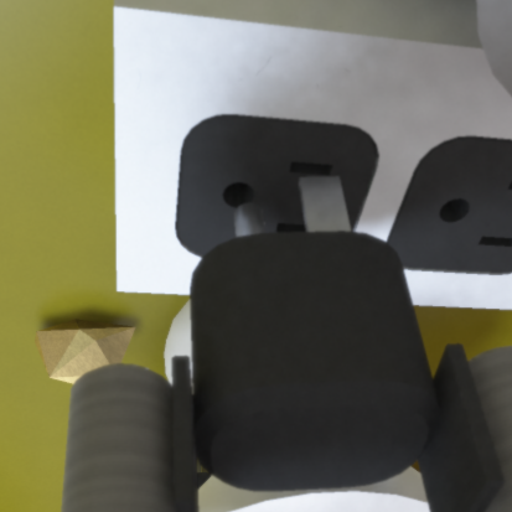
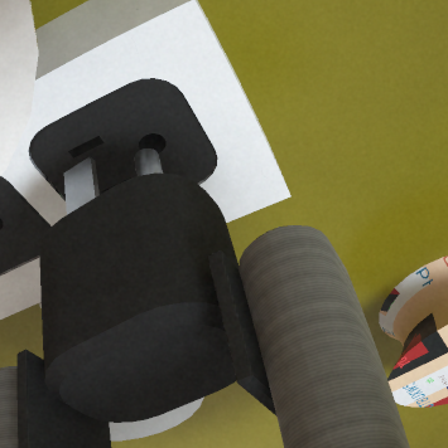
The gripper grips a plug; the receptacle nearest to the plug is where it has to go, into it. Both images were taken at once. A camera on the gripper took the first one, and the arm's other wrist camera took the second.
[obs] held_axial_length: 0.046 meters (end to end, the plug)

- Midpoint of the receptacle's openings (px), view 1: (273, 197)
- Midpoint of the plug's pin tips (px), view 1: (284, 211)
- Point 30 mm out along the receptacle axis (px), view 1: (292, 335)
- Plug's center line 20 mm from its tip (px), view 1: (296, 301)
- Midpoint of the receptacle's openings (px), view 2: (125, 157)
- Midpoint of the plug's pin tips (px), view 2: (120, 171)
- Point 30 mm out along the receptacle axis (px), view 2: (144, 272)
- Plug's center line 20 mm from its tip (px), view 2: (133, 246)
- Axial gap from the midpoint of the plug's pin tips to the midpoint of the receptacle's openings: 3.4 mm
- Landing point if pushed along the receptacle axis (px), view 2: (119, 160)
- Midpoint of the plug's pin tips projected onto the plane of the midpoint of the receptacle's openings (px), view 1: (282, 197)
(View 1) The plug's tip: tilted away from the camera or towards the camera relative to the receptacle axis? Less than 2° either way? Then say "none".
none
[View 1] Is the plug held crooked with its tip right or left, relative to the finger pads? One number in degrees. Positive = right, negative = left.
0
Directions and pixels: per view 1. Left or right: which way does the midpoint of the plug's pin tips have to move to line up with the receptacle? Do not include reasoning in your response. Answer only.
Left
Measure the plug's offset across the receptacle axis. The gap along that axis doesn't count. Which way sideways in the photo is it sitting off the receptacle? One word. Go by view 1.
right
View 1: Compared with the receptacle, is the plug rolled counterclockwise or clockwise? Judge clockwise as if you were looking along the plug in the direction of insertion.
Counterclockwise
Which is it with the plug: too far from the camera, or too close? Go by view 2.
Too far from the camera, 0.6 mm.
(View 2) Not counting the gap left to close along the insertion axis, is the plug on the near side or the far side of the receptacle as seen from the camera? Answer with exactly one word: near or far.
far
